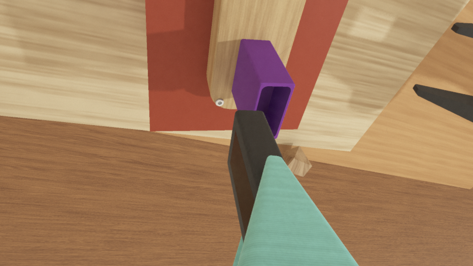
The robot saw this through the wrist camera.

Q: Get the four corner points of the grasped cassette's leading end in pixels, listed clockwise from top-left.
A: [235, 109], [264, 110], [252, 165], [226, 164]

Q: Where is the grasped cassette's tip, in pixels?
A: [244, 139]

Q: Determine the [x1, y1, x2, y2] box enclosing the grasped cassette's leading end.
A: [226, 109, 264, 165]

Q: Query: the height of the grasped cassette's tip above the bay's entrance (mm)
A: 10.3

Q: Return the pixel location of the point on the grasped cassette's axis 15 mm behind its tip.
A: [252, 164]

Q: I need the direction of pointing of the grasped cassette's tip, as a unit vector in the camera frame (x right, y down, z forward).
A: [-0.15, -0.57, 0.80]

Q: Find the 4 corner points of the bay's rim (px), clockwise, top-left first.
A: [262, 86], [292, 86], [275, 137], [249, 138]

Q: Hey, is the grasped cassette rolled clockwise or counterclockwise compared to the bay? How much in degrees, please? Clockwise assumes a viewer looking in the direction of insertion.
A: 0°

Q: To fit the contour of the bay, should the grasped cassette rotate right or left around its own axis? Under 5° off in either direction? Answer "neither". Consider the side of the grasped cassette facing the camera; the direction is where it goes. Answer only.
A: neither

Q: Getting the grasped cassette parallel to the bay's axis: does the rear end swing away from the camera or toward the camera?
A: Away

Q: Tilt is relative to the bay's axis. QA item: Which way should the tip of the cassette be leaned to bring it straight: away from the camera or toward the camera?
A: The tip should be leaned 9° toward the camera.

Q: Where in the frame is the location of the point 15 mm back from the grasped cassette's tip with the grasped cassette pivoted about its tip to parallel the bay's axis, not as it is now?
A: [253, 169]
